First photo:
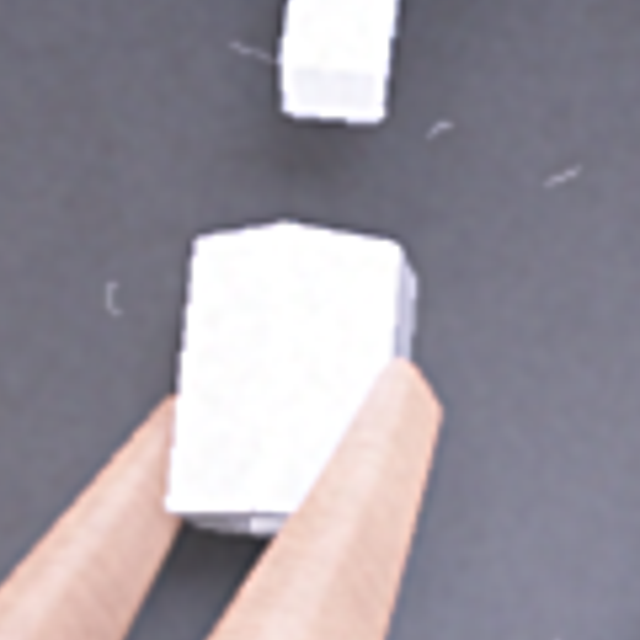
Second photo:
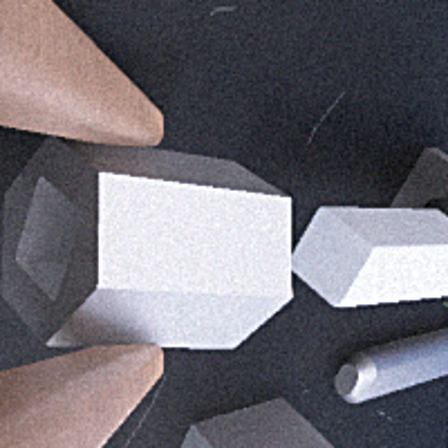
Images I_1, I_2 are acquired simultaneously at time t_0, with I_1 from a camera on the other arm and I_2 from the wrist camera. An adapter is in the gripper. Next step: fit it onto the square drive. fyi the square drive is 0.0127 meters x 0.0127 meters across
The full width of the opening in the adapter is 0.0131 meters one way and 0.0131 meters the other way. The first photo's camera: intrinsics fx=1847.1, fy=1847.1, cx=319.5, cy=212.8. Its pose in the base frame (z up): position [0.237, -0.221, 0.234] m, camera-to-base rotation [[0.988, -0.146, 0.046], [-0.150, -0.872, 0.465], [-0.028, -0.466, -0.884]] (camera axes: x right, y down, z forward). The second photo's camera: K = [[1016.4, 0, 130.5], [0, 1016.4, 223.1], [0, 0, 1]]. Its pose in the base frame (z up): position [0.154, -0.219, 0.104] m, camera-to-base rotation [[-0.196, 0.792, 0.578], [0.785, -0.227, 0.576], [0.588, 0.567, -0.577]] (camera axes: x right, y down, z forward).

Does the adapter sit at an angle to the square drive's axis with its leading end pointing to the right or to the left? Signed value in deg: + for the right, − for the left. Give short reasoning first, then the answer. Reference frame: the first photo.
Leading end at (309, 258)
30 mm back along its center line: (286, 496)
If it were straight, that would be at (275, 483)
The difference has a component of 12.6 px to the right
At about 8.35 px/mm, that's 12.6 / 8.35 = 1.5 mm
Its tail end leans asin(1.5 / 30) = 3° that way, so its leading end points to the left
Final answer: -3
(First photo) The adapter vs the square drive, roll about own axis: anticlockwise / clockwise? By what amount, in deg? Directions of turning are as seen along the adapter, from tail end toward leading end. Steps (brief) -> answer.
Across its leading end, its midline runs from (213, 255) to (406, 260)
Matched to the square drive, that would run from (210, 250) to (408, 265)
So it's rolled about 9° anticlockwise
Final answer: 9° anticlockwise
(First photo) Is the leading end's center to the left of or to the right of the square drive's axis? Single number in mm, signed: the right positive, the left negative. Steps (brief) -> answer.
Leading end at (309, 258), square drive at (331, 92)
Gap along the axis ≈ 23.4 mm
Pushed straight on, it lands at (332, 99)
Its miss has a component of 1.6 px to the right
Scale that way ≈ 7.62 px/mm
Offset = 1.6 / 7.62 = 0.2 mm
Final answer: +0.2
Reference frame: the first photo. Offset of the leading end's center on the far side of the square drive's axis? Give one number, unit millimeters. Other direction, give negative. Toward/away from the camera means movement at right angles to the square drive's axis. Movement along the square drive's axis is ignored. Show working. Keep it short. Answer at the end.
The first photo: leading end at (309, 258), square drive at (331, 92)
The second photo: leading end at (235, 253), square drive at (329, 256)
Let g be the gap along the axis, d the offset away from the first photo's camera, and s the offset to the right in the first photo
s ≈ 0.2 mm
In the first photo it looks 21.0 mm out along the axis: 0.86 g + 0.52 d = 21.0
In the second photo it looks -1.1 mm across the axis (down is positive): -0.69 d + 0.73 s = -1.1
Solving: g = 23.3 mm, d = 1.8 mm
Final answer: +1.8
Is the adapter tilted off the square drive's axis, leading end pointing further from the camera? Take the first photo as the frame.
no
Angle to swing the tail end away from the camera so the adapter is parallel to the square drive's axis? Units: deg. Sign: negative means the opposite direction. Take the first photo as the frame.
-11
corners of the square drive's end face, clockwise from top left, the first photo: (281, 61), (380, 71), (379, 121), (285, 112)
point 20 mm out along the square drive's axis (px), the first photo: (311, 227)
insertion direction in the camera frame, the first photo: [0.13, -0.88, 0.46]
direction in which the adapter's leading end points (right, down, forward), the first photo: [0.09, -0.95, 0.28]
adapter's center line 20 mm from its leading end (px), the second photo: (129, 244)
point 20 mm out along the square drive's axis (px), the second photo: (256, 259)
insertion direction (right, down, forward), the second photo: [0.70, 0.00, 0.71]
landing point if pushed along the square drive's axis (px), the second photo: (321, 250)
